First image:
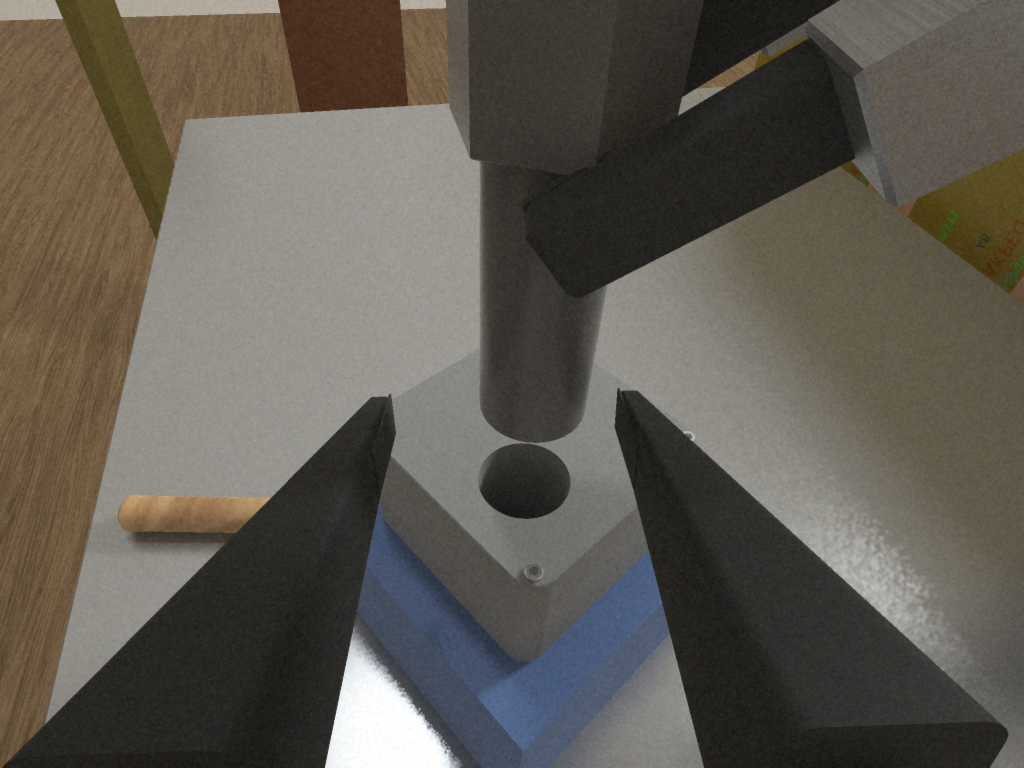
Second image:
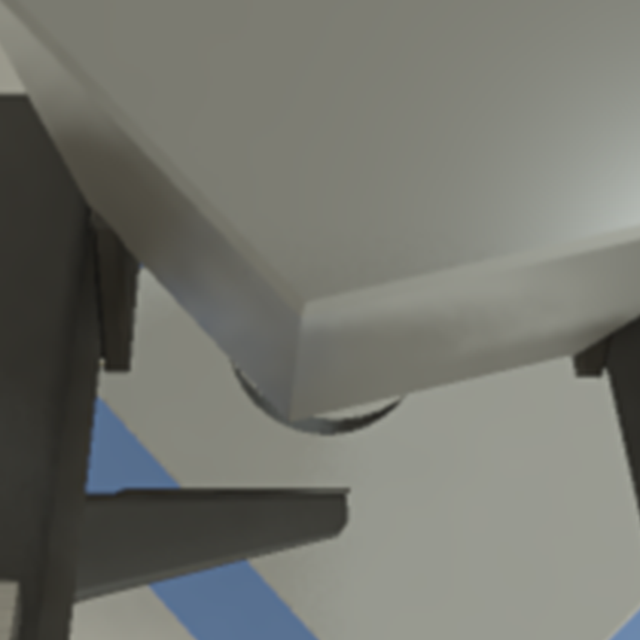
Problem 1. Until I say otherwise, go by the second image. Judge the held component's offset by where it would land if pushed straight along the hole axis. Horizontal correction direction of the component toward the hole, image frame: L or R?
R

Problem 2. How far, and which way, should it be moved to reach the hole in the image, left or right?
1 mm right
